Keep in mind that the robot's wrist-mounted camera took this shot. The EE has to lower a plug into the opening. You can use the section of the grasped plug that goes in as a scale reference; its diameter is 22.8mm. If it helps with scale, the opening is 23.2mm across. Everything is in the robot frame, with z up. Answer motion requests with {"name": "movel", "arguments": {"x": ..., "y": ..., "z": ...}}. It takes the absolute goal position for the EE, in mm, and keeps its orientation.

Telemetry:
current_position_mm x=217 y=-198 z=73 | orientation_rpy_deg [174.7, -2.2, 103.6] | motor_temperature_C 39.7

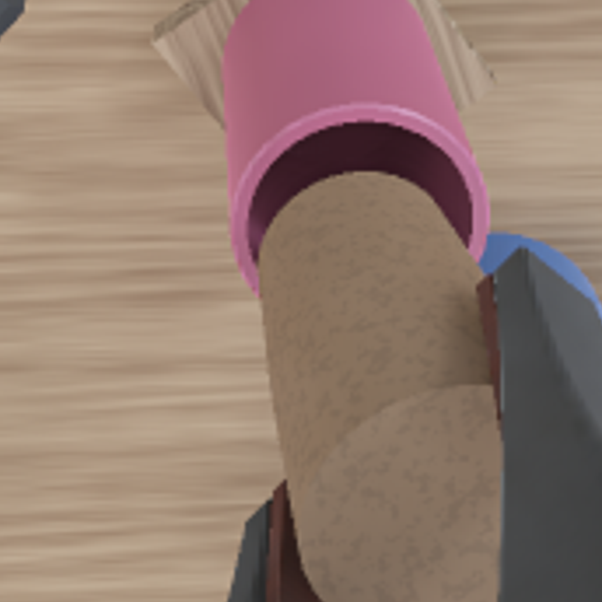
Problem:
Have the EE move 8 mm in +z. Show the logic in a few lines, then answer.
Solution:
Now at x=217 y=-198 z=73
Move by x=0 y=0 z=8
x: 217 + 0 = 217
y: -198 + 0 = -198
z: 73 + 8 = 81
=> {"name": "movel", "arguments": {"x": 217, "y": -198, "z": 81}}

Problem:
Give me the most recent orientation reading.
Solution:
[174.7, -2.2, 103.6]
